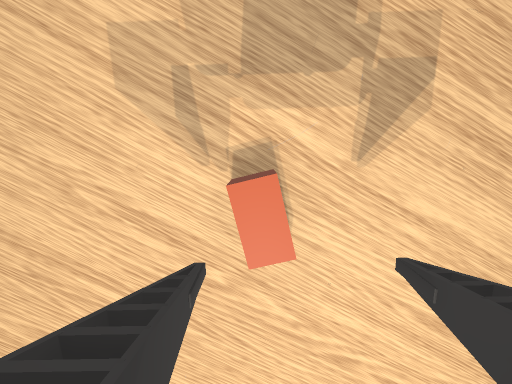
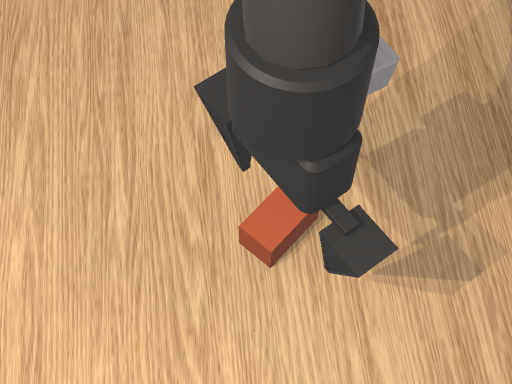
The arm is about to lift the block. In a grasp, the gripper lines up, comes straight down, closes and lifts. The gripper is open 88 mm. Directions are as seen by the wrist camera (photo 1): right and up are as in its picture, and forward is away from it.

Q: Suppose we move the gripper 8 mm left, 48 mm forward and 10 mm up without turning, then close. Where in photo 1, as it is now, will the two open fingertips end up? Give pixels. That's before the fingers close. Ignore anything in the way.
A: (209, 229) and (338, 226)

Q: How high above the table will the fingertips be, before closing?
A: 14 mm

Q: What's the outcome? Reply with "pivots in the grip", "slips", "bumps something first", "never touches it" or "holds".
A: holds

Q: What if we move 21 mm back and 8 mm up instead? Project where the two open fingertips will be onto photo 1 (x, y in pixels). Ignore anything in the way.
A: (193, 265) and (431, 259)

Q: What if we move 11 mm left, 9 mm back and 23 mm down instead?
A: (174, 329) and (381, 325)

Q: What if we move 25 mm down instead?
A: (205, 322) and (395, 318)

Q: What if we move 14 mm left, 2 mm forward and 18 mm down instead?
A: (178, 304) and (363, 300)
